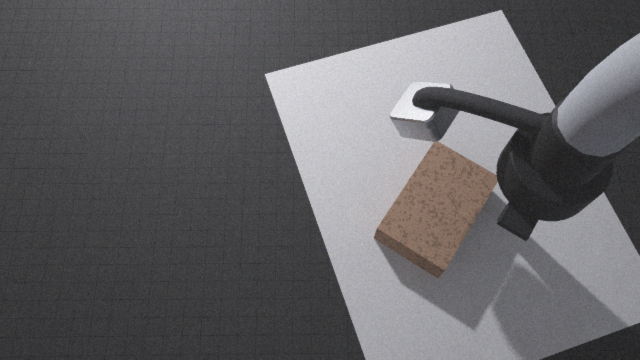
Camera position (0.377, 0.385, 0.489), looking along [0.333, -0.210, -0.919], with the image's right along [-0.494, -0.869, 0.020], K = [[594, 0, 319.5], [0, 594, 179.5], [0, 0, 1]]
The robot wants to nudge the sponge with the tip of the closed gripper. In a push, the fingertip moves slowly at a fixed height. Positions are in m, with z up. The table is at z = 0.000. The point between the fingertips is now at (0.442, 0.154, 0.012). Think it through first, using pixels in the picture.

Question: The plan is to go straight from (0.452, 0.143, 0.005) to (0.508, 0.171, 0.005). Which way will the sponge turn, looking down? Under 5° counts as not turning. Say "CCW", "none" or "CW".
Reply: Center of mass: (436, 207)
Path: (506, 204) to (444, 168)
Looking along the push, its line passes 0.041 m right of the center of mass.
Pushing on the right turns it counterclockwise.
Answer: CCW
